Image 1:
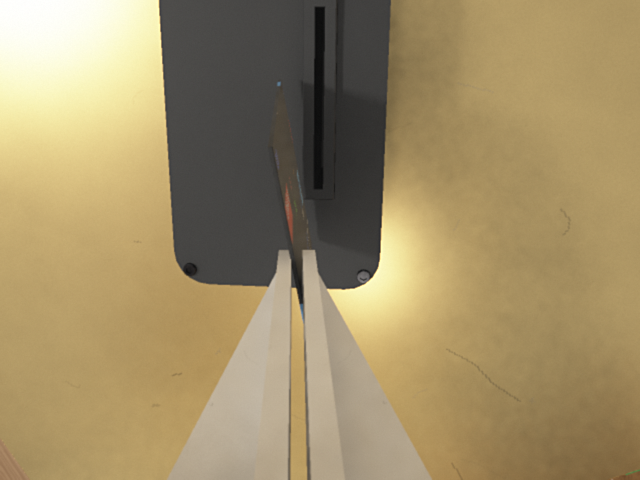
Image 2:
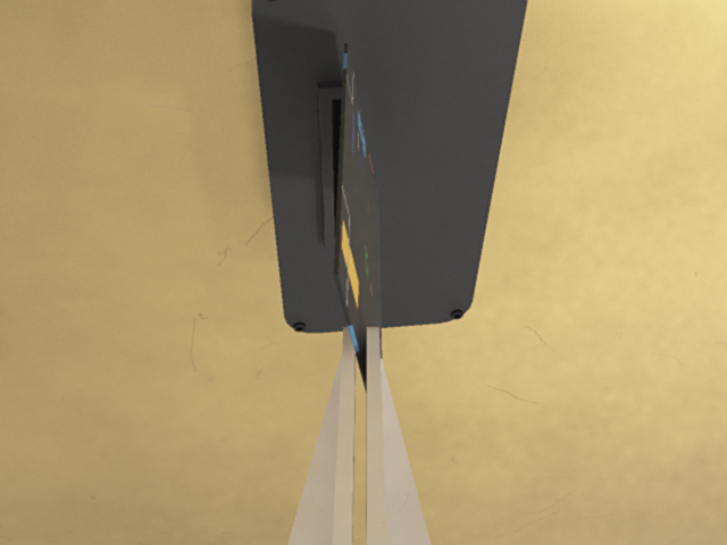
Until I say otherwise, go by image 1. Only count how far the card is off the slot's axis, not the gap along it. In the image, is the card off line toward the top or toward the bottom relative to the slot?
Toward the bottom
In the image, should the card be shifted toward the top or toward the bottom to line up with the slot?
Toward the top
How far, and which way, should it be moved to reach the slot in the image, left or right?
7 mm right
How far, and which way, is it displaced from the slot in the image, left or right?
7 mm left
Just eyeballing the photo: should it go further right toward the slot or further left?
It should go further right.
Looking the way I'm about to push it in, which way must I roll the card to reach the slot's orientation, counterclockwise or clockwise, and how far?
Clockwise, 10°.
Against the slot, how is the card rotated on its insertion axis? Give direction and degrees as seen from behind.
Anticlockwise 10°
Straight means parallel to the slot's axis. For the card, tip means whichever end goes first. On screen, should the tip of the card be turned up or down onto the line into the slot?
down
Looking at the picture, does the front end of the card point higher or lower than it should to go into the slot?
higher
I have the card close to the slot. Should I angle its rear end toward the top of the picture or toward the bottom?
Top
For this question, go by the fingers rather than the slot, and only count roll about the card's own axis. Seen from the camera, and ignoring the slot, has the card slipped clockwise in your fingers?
No
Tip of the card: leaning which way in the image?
Left
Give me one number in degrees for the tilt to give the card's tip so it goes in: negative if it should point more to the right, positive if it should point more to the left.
-7°
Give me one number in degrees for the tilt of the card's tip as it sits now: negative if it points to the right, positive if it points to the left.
+7°
